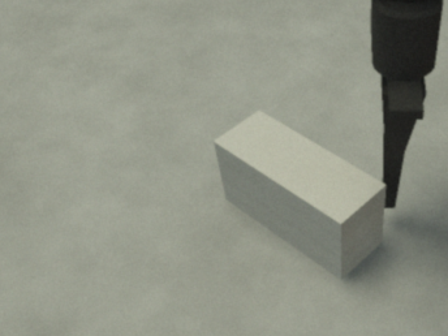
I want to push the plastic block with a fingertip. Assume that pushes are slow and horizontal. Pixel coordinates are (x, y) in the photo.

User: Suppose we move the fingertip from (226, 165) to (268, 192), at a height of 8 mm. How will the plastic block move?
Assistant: It slides along with almost no turn.
